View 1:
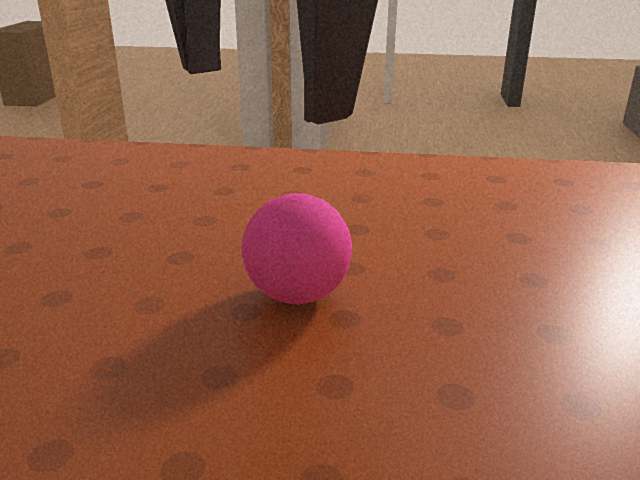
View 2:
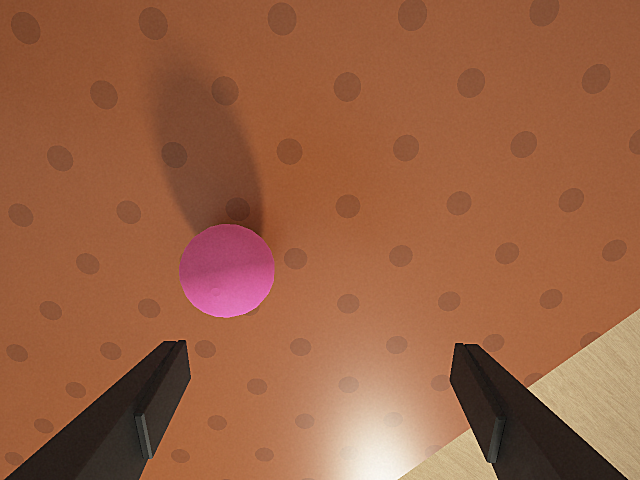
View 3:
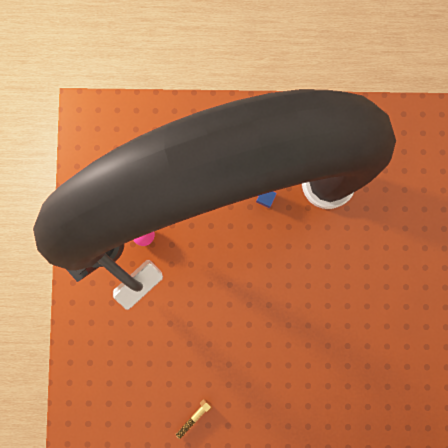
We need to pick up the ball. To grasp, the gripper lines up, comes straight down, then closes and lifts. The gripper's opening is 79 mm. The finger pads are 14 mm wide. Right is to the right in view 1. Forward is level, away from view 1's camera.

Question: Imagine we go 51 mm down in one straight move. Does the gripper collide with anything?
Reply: Yes
